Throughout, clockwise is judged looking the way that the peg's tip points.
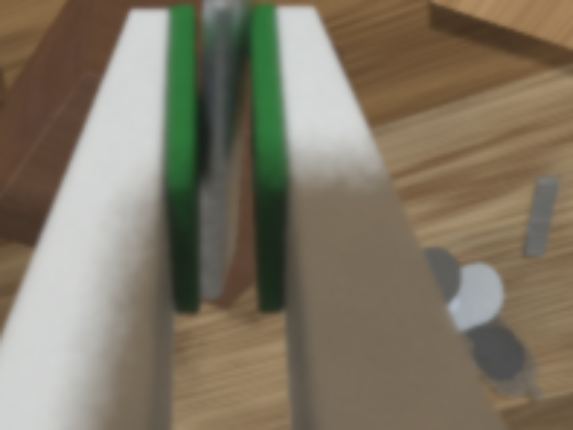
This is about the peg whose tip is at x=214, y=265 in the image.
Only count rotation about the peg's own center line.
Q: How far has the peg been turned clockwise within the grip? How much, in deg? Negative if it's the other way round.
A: 15
